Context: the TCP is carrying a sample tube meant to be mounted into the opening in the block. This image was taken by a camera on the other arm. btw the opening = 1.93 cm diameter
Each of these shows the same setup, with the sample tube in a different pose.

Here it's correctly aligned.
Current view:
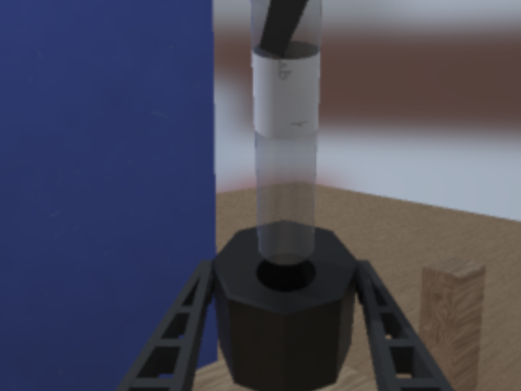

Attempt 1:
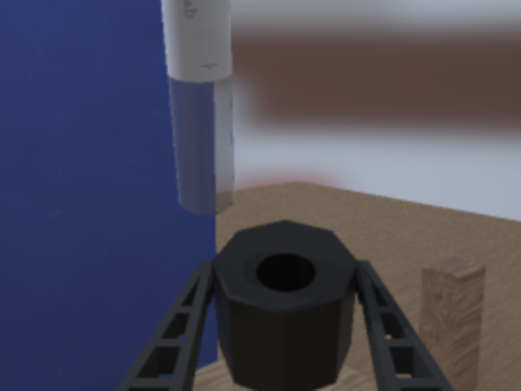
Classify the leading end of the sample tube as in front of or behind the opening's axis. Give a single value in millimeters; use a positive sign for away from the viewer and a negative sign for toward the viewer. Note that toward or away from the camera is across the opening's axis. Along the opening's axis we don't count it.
10.2
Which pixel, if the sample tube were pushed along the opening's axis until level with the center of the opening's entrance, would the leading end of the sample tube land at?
(212, 256)

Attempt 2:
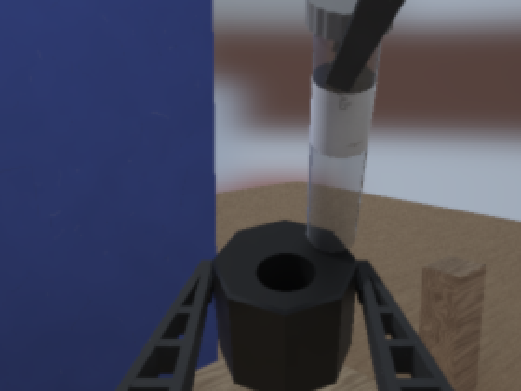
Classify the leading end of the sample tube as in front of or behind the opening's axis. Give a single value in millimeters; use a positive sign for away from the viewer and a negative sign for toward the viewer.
18.0
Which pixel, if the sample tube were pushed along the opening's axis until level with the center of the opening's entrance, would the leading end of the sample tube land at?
(330, 239)
